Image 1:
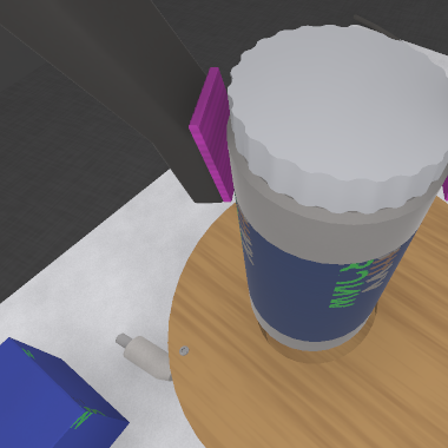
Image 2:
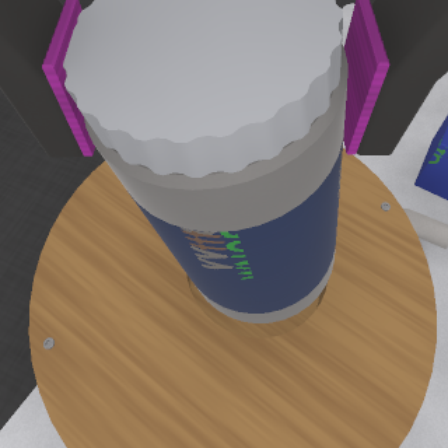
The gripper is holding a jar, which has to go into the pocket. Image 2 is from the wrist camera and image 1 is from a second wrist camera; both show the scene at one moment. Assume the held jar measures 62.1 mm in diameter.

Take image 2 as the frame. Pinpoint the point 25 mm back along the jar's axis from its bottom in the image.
(253,222)

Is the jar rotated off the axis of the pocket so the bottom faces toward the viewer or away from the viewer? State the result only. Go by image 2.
away

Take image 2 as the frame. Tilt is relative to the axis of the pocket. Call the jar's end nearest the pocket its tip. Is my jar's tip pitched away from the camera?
Yes.

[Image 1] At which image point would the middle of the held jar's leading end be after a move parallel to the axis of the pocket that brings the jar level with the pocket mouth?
(315,297)

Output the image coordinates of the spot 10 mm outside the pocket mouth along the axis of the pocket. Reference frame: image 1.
(315,290)

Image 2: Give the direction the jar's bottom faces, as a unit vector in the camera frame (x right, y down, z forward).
[0.16, 0.59, 0.79]

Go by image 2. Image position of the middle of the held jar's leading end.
(260,246)

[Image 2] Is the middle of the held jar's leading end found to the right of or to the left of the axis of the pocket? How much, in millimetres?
right, 0.7 mm

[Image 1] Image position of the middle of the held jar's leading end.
(313,285)

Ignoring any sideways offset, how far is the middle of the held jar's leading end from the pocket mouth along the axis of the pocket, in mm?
16.1 mm

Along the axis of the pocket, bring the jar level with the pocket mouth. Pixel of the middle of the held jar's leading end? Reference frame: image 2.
(258,260)

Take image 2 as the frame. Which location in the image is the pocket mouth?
(257,260)

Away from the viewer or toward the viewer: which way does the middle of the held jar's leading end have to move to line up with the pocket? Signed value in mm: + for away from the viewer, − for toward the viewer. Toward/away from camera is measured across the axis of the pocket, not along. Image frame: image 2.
-0.3

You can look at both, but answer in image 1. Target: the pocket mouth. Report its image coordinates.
(317,297)

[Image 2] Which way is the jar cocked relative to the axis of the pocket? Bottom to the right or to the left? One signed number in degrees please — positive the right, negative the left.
+9

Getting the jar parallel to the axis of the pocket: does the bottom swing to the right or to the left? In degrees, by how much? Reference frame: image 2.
left, 9°

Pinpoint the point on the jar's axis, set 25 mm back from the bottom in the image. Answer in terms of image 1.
(317,263)

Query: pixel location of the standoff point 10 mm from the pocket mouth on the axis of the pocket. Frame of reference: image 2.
(258,252)
